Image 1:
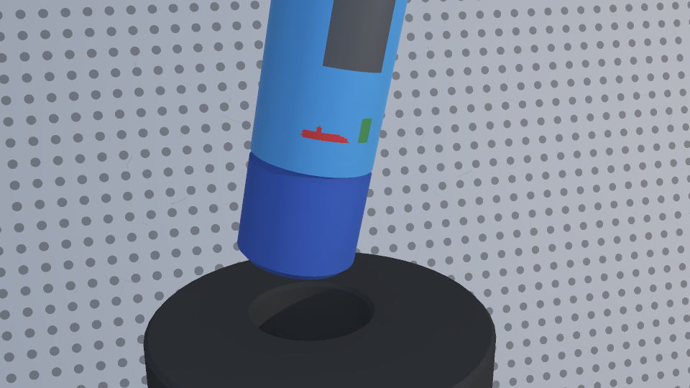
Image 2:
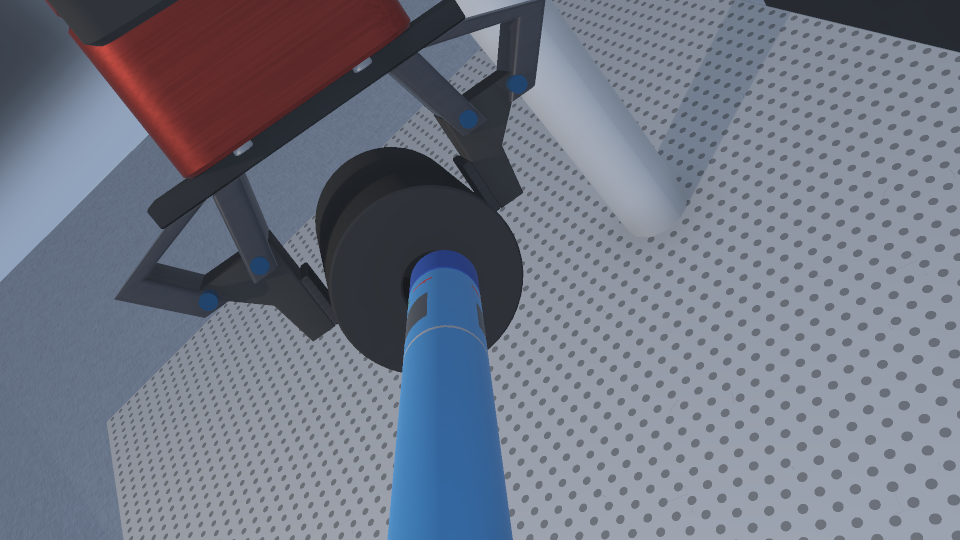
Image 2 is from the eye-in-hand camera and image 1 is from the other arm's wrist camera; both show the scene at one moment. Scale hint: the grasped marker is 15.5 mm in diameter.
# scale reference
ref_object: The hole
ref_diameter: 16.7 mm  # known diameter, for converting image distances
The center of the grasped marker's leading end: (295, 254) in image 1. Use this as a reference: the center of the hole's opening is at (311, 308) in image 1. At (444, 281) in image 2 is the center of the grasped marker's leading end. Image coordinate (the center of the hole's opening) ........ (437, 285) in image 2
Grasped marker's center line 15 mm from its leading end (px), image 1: (313, 146)
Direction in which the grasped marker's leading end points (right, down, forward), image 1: [-0.18, 0.93, 0.32]
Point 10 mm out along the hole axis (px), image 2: (445, 297)
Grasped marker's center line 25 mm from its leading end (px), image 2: (445, 322)
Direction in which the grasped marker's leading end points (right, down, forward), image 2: [-0.04, -0.31, 0.95]
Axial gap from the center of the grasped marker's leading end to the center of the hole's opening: 10 mm
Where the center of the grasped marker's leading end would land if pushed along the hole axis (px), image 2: (436, 270)
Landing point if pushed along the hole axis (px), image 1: (296, 319)
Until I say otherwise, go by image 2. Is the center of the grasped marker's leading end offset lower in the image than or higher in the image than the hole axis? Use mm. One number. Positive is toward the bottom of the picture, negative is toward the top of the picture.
-4
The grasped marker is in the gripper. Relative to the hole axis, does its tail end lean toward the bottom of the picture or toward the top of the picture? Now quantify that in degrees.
Down, 3°
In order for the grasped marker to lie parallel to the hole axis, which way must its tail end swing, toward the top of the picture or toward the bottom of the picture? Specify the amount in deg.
Up, 3°
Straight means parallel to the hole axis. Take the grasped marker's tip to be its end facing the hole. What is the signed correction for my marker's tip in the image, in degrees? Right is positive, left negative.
-10°
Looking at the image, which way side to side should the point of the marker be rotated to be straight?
Left
